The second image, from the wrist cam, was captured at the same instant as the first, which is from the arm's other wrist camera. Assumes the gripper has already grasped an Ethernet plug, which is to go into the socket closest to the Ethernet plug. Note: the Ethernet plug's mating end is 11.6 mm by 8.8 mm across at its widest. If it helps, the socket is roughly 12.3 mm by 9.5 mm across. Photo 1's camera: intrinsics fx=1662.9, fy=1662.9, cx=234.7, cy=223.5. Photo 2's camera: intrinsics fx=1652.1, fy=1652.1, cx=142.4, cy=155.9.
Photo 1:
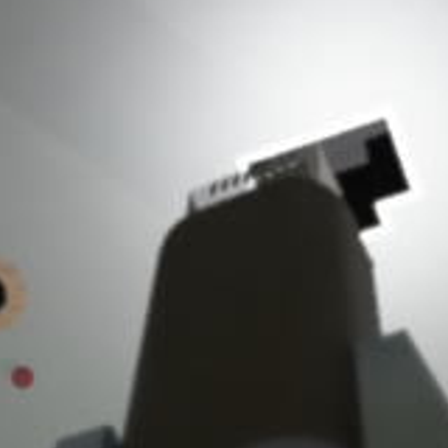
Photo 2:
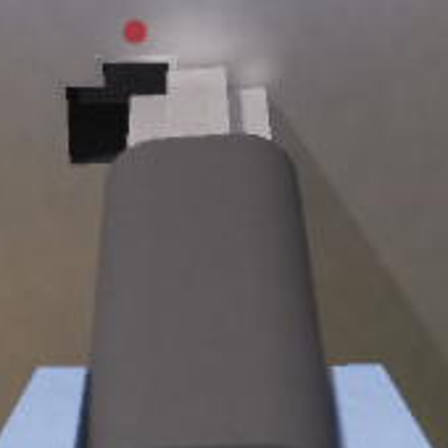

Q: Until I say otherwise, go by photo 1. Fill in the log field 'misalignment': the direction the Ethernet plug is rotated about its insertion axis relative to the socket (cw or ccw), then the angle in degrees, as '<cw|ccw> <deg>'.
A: ccw 3
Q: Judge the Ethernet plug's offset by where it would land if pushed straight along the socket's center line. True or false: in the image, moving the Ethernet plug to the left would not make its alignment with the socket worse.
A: False
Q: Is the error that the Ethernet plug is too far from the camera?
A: Yes
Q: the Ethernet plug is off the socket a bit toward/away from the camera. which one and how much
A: away, 1.4 mm
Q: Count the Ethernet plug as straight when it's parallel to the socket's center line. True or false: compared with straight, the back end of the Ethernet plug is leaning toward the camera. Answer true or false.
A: true
